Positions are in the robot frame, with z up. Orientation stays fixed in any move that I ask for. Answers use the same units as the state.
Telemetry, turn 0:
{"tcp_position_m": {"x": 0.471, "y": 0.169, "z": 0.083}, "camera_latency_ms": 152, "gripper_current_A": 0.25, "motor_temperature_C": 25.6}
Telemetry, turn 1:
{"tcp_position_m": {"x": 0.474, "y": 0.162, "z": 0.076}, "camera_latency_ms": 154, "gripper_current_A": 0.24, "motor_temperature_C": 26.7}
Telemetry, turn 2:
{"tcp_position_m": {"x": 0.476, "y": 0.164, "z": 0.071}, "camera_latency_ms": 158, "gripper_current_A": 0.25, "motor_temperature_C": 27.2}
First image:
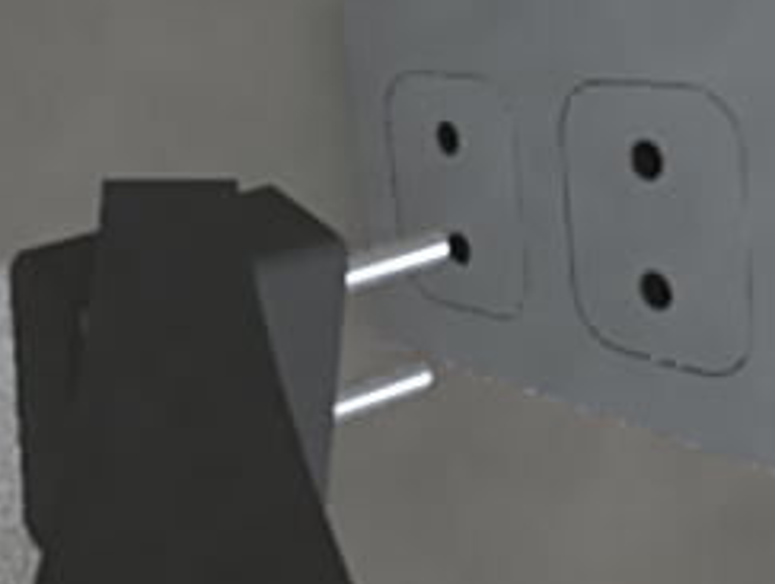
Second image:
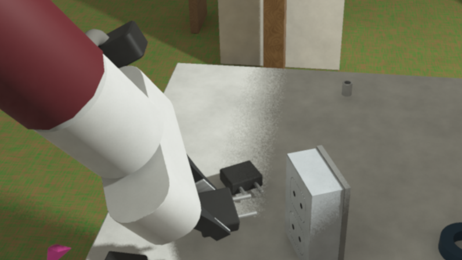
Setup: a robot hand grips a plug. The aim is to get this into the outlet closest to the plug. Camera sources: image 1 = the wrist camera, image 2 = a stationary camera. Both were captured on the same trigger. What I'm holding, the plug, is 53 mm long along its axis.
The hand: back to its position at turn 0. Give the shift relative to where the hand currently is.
{"x": -0.005, "y": 0.005, "z": 0.012}
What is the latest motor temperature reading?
27.2 C
